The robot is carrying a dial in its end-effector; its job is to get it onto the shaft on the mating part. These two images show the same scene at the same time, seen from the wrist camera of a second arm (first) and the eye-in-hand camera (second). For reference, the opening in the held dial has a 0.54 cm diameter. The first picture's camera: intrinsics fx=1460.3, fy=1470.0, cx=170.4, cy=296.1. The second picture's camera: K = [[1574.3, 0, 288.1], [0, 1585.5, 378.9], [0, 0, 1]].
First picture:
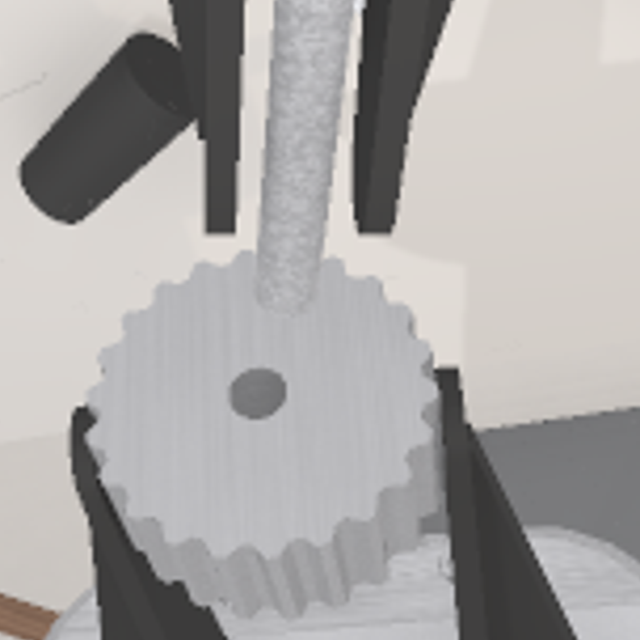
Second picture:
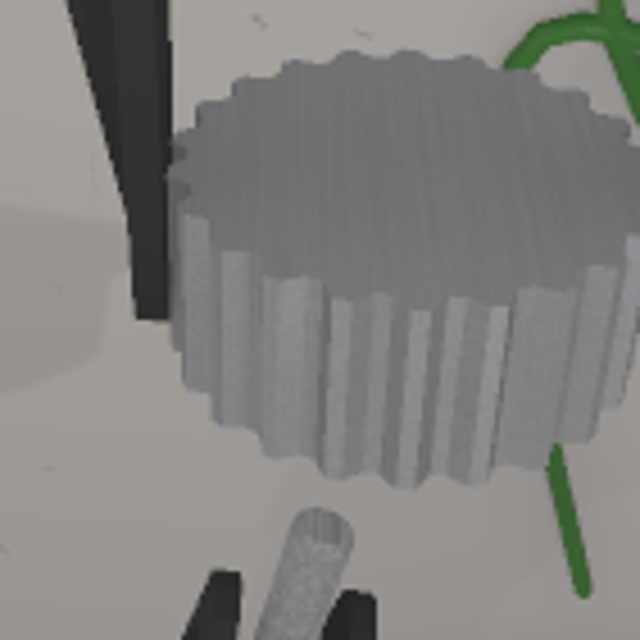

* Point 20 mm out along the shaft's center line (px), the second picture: [393, 332]
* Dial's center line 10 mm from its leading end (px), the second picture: [410, 213]

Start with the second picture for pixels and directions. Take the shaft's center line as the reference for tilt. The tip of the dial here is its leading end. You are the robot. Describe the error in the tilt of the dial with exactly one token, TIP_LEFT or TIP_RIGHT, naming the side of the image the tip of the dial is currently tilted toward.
TIP_RIGHT

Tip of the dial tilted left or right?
Right

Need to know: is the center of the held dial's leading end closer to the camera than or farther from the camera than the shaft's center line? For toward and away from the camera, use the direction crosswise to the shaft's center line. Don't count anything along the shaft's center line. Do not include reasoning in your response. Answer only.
Farther

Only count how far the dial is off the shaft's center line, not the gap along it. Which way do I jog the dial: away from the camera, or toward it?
toward
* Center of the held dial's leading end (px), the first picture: [257, 393]

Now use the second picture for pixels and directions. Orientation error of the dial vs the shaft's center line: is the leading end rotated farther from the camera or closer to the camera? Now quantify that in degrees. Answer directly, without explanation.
Closer, 1°
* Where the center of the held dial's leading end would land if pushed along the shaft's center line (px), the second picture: [340, 501]
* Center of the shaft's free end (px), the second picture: [325, 526]
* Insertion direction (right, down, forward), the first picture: [0.00, -0.62, -0.78]
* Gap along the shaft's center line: 17.6 mm

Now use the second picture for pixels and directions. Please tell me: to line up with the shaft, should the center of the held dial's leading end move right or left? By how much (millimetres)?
Left, 0.5 mm
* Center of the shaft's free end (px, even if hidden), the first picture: [285, 297]
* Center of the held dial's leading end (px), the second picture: [400, 334]
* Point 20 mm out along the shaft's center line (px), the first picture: [271, 434]
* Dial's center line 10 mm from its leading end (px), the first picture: [272, 445]
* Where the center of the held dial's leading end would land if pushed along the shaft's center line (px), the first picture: [267, 269]

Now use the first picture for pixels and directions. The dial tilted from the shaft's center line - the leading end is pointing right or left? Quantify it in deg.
Left, 11°

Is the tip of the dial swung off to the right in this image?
No.

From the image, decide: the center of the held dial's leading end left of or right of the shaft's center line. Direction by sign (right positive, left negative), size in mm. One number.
-1.6

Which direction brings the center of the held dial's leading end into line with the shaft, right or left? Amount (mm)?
Right, 1.6 mm

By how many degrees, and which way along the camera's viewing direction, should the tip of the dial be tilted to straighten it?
5° away from the camera

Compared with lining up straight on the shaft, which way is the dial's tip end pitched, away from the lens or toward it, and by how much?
Toward the lens, 5°
